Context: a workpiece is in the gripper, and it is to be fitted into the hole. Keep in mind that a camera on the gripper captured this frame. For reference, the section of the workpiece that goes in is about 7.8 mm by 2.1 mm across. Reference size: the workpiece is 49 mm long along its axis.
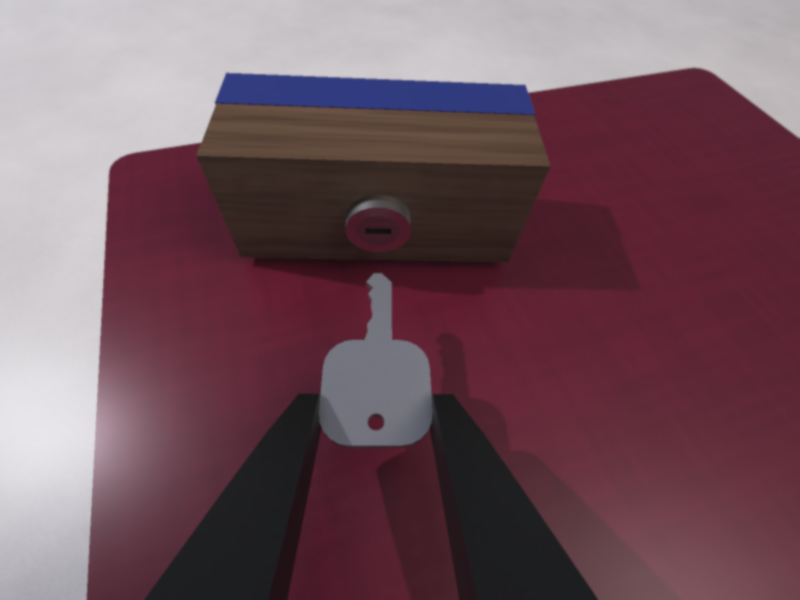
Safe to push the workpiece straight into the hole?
Yes. It's lined up and straight, so push it straight in.
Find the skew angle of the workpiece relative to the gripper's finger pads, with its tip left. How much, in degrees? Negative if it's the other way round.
0.0
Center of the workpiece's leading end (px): (377, 275)
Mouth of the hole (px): (378, 231)
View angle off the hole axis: 47.6°
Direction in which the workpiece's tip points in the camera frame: [-0.02, -0.84, 0.54]
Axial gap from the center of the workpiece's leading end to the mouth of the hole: 17.3 mm
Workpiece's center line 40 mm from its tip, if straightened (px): (376, 410)
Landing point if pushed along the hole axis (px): (378, 231)
